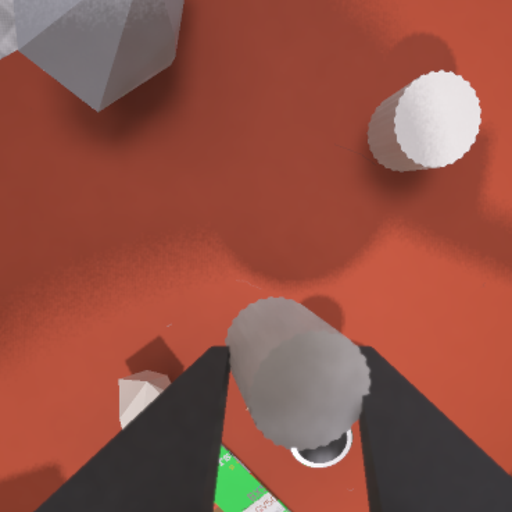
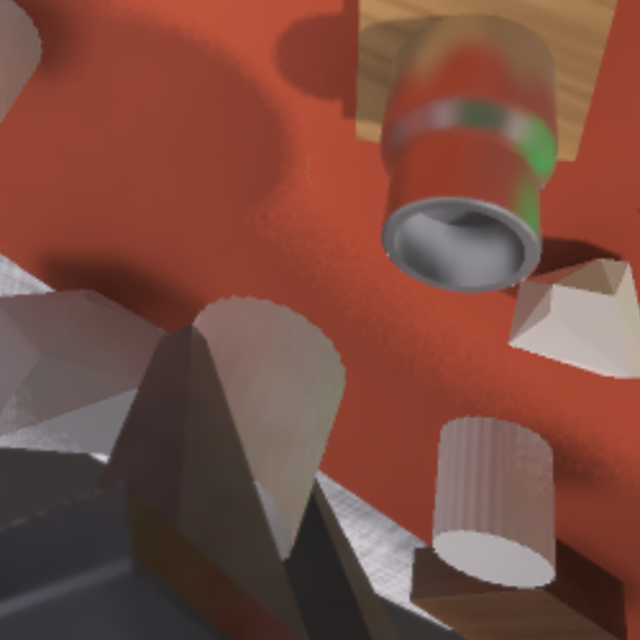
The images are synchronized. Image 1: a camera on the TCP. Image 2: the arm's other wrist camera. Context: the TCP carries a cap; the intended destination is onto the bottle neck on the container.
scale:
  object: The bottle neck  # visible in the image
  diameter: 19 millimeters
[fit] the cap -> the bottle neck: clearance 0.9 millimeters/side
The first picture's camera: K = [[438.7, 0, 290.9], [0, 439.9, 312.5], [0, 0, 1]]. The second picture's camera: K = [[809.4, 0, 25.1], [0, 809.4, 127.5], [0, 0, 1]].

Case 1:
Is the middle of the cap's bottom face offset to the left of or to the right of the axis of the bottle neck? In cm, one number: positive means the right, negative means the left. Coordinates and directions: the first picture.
-0.70
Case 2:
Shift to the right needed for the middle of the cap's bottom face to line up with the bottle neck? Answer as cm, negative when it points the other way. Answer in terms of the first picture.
0.70
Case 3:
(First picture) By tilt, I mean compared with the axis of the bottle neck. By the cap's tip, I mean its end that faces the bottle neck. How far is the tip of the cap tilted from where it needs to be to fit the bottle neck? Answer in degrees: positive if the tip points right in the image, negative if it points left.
-12°
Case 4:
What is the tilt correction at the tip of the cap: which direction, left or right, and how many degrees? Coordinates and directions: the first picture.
Right, 12°
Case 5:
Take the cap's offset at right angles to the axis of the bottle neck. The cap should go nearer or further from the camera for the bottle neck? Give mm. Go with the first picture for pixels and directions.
Further, 34.7 mm.
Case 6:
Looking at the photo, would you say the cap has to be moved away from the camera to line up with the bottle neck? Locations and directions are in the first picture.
Yes
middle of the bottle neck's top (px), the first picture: x=321, y=440
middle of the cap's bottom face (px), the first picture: x=273, y=344
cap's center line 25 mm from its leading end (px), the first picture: x=304, y=383
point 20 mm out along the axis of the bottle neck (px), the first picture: x=333, y=484
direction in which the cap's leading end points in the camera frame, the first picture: [-0.29, -0.25, 0.92]
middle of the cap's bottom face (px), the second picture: x=265, y=357
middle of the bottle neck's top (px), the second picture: x=457, y=248
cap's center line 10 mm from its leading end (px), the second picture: x=245, y=402
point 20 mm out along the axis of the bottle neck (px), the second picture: x=448, y=376
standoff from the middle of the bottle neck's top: 0.69 cm
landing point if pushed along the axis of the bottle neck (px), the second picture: x=274, y=322
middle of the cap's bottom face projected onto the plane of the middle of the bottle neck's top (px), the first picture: x=272, y=335
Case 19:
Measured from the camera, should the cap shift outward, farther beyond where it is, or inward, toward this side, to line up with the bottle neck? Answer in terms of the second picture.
Inward
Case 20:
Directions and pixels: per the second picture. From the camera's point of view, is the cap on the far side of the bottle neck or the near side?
The far side
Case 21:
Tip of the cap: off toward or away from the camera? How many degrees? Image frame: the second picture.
Away, 11°
